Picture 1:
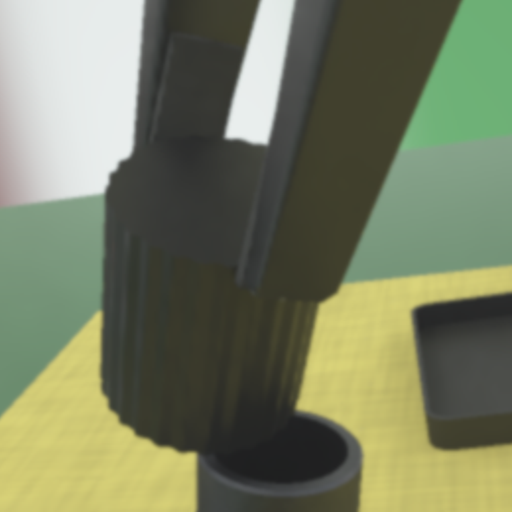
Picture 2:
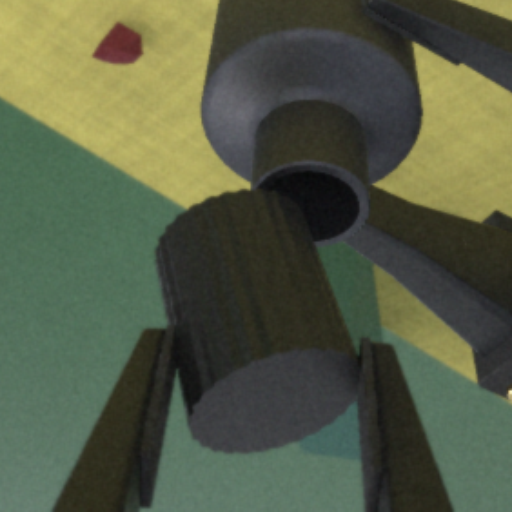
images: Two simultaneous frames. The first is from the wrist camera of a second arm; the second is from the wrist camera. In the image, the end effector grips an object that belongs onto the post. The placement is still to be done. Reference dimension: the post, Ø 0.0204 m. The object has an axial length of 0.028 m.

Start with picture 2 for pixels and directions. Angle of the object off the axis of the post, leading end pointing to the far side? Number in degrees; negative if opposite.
-3

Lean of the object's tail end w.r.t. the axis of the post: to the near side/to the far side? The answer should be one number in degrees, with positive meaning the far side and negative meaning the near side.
3

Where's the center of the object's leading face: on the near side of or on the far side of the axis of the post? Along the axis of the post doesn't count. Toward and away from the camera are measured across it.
Far side

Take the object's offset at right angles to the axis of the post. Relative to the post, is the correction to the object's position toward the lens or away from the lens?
Toward the lens

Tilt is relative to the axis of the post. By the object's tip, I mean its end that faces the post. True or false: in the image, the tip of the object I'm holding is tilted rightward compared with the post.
False

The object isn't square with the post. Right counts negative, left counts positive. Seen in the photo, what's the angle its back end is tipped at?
-18°

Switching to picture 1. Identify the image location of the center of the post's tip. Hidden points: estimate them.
x=280, y=446

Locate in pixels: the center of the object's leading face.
x=201, y=378

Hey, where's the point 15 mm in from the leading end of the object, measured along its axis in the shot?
x=212, y=288

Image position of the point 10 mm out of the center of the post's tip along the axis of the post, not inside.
x=283, y=371

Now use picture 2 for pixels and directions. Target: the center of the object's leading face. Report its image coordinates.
x=231, y=242

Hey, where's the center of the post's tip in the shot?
x=309, y=207

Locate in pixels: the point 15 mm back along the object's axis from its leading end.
x=254, y=320

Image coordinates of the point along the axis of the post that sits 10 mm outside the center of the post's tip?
x=309, y=254

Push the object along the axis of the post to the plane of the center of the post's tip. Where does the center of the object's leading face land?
x=233, y=222

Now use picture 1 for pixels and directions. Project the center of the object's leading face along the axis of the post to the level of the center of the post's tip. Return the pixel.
x=200, y=408

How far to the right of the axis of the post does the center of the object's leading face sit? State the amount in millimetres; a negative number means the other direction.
-10.1
